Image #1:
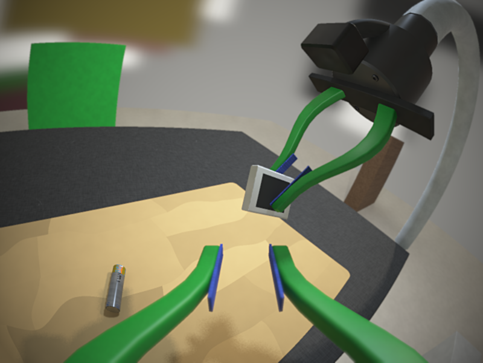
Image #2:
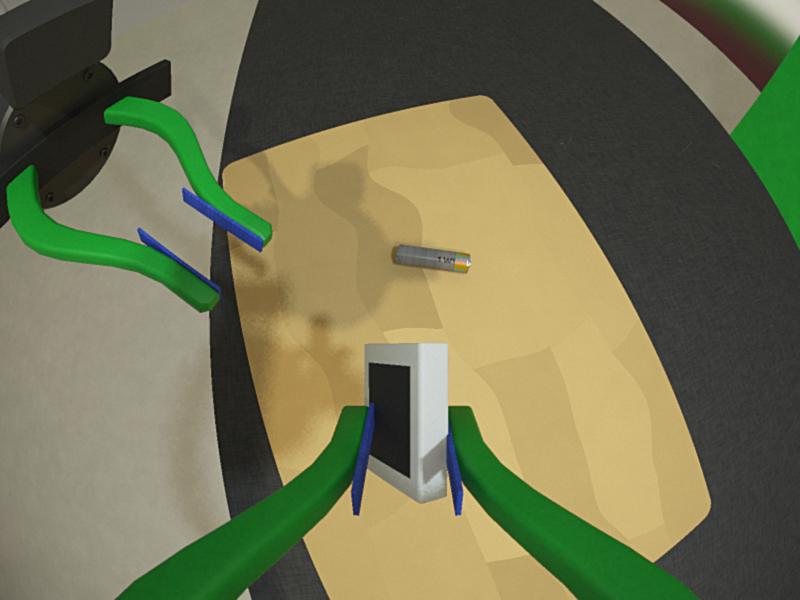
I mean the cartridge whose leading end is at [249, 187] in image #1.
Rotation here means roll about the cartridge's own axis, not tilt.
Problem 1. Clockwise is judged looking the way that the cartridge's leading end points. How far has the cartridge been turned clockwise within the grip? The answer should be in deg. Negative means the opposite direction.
30
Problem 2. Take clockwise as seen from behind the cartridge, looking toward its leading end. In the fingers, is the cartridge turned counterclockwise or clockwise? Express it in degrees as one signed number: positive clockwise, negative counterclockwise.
30
